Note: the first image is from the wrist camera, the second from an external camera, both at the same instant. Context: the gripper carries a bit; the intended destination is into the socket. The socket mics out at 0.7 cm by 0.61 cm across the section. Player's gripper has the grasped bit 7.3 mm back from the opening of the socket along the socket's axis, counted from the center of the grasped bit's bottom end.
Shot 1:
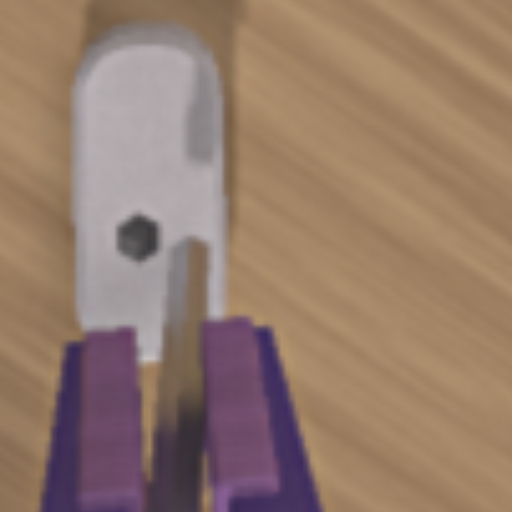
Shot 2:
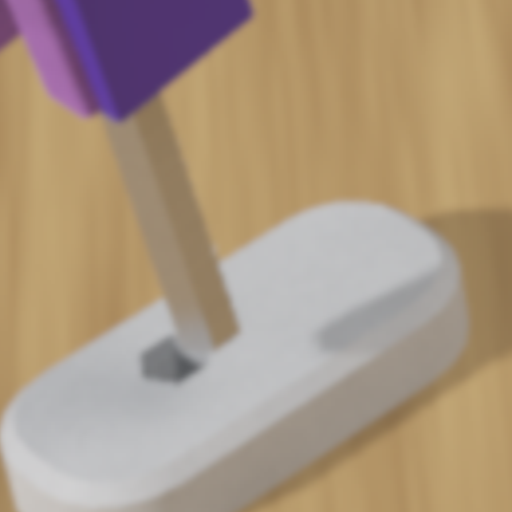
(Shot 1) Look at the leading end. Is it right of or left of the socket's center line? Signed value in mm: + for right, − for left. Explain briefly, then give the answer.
Leading end at (191, 255), socket at (139, 238)
Gap along the axis ≈ 7.3 mm
Pushed straight in, it lands at (190, 235)
Its miss has a component of 51.3 px right
Scale that way ≈ 7.13 px/mm
Offset = 51.3 / 7.13 = 7.2 mm
Answer: 7.2

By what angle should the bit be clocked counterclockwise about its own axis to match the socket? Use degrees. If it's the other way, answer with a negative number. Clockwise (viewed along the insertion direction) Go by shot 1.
-2

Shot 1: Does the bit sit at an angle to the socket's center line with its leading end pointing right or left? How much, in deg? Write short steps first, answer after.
Leading end at (191, 255)
50 mm back along its center line: (176, 482)
If it were straight, that would be at (201, 444)
The difference has a component of 25.6 px left
At about 9.86 px/mm, that's 25.6 / 9.86 = 2.6 mm
Its tail end leans asin(2.6 / 50) = 3° that way, so its leading end points right
Answer: right, 3°

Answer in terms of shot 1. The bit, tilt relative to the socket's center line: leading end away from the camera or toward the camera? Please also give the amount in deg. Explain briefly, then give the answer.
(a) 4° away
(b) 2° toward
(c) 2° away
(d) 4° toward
Leading end at (191, 255)
50 mm back along its center line: (176, 482)
If it were straight, that would be at (201, 444)
The difference has a component of 38.2 px away from the camera
At about 10.35 px/mm, that's 38.2 / 10.35 = 3.7 mm
Its tail end leans asin(3.7 / 50) = 4° that way, so its leading end points toward the camera
Answer: d
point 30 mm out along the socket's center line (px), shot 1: (135, 331)
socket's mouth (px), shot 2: (174, 358)
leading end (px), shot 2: (210, 333)
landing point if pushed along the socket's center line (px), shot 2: (223, 394)
